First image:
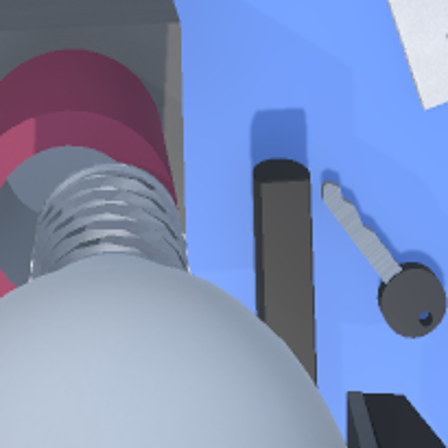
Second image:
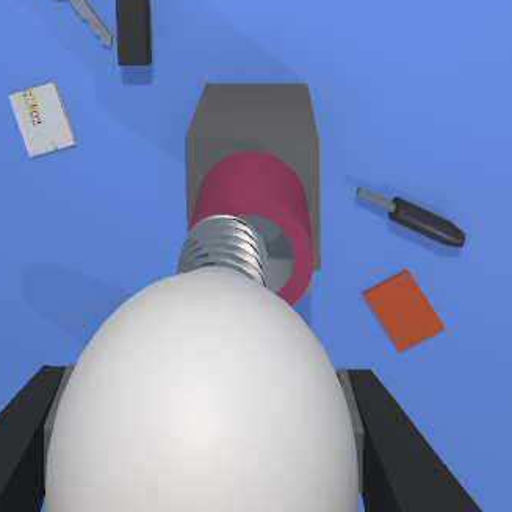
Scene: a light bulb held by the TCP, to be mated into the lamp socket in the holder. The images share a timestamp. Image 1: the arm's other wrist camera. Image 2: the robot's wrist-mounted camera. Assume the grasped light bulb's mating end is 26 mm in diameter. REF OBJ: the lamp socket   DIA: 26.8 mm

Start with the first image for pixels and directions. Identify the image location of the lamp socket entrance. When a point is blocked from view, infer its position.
(67, 224)

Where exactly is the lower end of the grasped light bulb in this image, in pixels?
(109, 232)

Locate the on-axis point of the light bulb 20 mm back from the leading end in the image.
(110, 314)

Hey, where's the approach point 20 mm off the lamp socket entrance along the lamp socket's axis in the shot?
(66, 300)

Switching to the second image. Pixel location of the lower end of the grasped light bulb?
(224, 253)

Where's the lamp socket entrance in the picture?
(248, 257)

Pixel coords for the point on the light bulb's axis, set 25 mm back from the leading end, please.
(217, 314)

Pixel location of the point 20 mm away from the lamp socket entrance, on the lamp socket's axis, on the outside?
(245, 307)

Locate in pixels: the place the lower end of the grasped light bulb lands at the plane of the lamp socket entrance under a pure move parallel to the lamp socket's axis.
(224, 252)

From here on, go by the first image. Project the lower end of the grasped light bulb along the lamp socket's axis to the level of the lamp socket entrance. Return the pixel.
(108, 230)

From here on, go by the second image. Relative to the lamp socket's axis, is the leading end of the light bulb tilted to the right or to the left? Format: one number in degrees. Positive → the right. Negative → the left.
-1

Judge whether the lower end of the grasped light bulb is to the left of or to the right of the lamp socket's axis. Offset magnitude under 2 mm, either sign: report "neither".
left

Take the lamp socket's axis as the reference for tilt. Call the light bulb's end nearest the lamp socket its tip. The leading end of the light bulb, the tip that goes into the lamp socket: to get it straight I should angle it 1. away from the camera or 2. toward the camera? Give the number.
2

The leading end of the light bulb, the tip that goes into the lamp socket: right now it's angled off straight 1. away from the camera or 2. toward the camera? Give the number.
1

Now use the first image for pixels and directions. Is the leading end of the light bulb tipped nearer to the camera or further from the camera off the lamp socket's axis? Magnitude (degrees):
2° nearer

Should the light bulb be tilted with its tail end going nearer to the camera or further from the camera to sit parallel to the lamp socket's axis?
nearer

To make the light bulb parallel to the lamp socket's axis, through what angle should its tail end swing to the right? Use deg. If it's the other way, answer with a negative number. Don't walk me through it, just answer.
1

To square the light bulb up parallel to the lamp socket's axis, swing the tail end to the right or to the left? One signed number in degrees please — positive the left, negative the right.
-1

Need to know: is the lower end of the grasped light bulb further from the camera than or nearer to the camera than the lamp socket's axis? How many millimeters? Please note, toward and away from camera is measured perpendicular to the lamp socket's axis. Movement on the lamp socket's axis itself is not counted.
1 mm further

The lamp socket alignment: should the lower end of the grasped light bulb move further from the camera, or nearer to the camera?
nearer
